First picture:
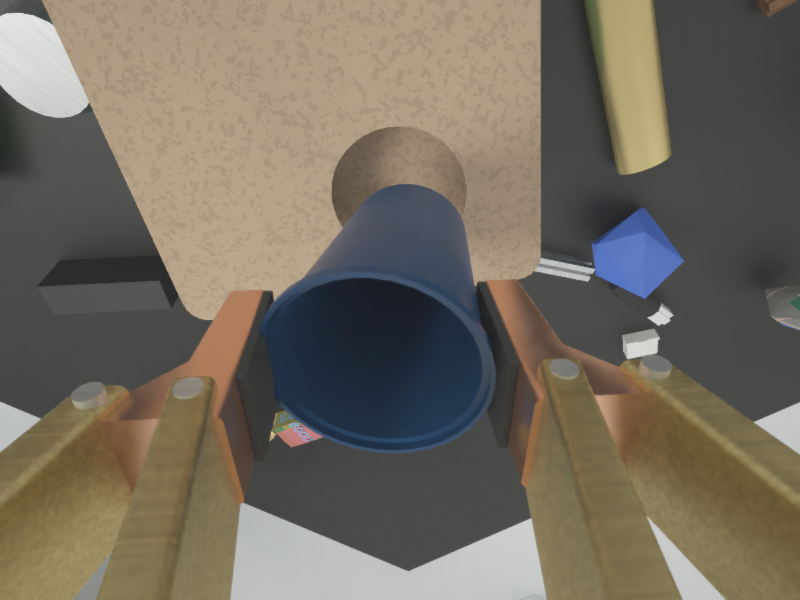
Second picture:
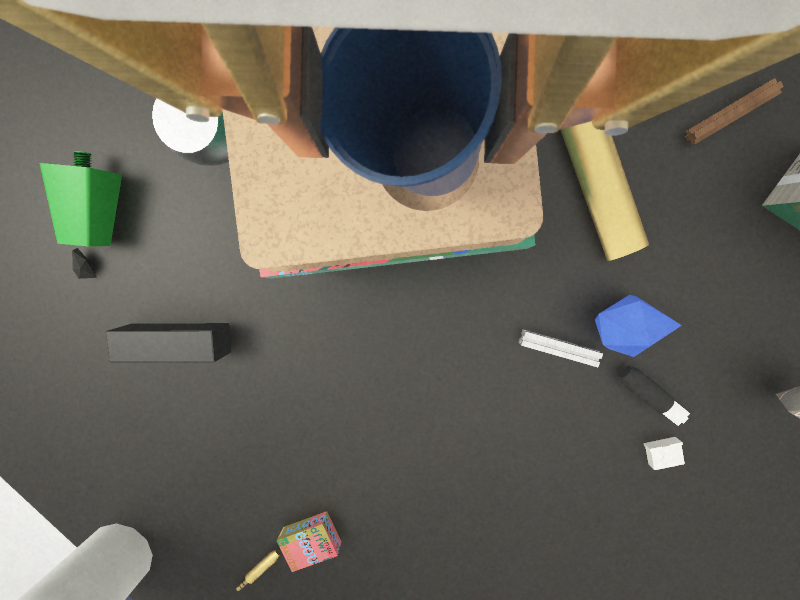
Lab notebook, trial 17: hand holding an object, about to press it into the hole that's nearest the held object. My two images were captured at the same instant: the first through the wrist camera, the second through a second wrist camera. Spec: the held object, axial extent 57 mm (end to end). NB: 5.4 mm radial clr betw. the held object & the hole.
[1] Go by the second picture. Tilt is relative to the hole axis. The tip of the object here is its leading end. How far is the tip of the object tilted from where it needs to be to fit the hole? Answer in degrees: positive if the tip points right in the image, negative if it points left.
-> +8°
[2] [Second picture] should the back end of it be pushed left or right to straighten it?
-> right
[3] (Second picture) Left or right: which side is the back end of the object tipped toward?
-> Left
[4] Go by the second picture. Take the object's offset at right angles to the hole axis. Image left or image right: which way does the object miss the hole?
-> Image right
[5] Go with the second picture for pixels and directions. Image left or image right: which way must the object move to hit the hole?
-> Image left
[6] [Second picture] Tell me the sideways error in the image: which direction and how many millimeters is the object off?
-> Right, 2.7 mm
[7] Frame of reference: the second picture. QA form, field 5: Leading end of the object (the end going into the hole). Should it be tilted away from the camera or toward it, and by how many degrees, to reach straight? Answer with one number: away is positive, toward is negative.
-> -2°
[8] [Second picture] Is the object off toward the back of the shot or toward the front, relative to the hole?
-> Toward the front
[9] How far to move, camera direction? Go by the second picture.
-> 4.1 mm away from the camera.
